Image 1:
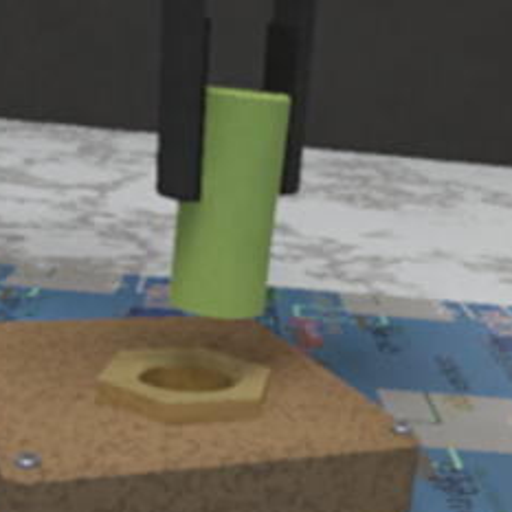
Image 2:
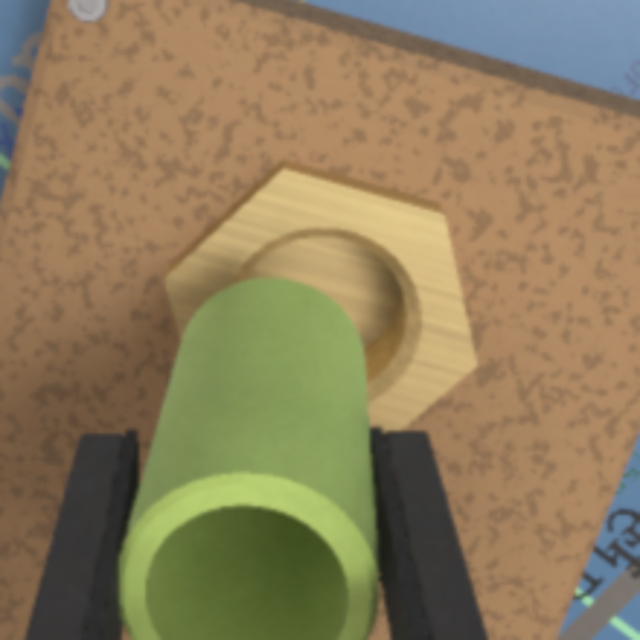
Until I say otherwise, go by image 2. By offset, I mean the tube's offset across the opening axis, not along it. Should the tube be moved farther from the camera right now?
Yes
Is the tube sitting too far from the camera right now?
No
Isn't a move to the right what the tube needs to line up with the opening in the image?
Yes
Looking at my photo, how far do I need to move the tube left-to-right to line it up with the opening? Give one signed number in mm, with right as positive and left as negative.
+7 mm
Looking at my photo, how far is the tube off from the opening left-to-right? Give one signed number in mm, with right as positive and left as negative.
-7 mm
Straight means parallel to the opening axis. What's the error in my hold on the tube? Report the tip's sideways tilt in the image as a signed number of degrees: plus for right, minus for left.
2°
